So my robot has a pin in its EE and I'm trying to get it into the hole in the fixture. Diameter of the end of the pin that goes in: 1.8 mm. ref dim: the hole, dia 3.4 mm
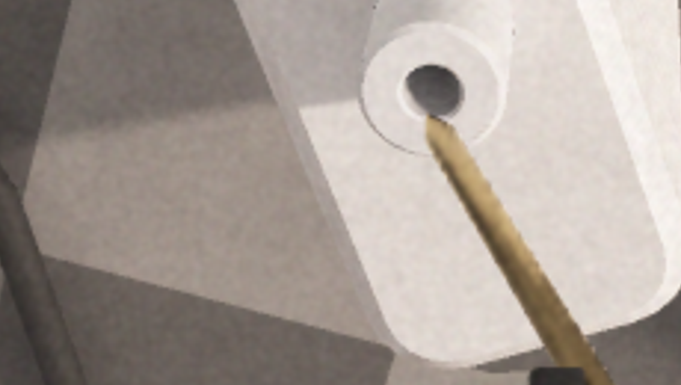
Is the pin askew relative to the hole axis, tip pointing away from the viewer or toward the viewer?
away
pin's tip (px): (428, 116)
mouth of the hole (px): (431, 93)
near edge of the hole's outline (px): (436, 67)
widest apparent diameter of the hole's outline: 60 px
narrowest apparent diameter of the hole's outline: 53 px
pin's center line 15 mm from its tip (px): (504, 242)
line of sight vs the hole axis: 27 degrees
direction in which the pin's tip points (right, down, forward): [-0.34, -0.33, 0.88]
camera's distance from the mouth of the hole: 12.4 cm
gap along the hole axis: 2.2 mm
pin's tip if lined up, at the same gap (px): (427, 111)
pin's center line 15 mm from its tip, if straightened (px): (402, 254)
